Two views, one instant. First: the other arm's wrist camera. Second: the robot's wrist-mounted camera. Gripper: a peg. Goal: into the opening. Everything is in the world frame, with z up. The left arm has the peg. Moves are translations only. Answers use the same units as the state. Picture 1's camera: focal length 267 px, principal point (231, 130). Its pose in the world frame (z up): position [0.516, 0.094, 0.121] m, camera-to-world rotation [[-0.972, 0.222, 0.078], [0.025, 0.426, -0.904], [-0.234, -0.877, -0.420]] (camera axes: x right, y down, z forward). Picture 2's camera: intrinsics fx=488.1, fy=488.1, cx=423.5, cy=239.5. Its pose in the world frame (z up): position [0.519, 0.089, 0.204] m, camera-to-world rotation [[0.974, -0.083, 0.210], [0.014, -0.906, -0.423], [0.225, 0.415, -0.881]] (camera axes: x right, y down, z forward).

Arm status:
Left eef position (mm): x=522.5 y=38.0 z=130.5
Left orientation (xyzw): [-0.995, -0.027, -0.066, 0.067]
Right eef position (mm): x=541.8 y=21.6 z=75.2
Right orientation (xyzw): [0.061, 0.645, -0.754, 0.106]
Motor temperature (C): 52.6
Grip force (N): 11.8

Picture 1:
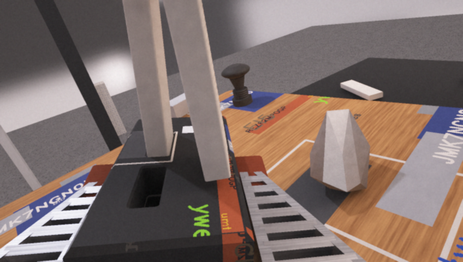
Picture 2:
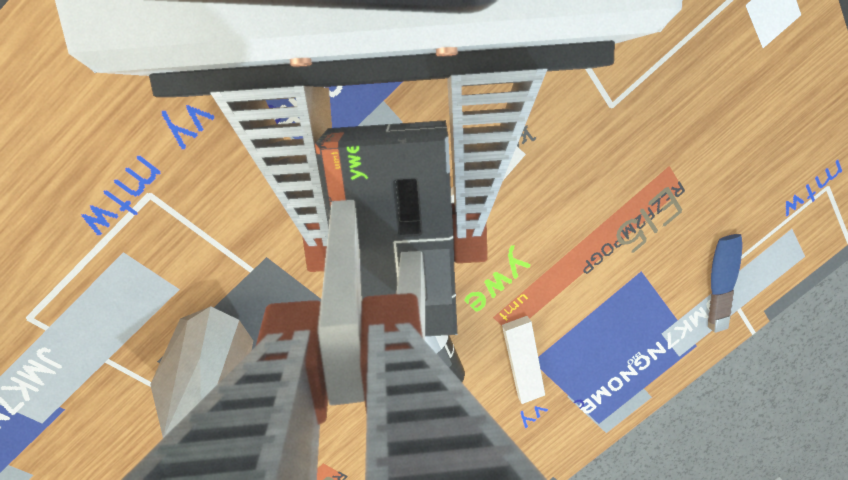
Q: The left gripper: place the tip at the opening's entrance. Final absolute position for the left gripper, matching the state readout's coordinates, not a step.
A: x=538.4 y=42.6 z=131.2
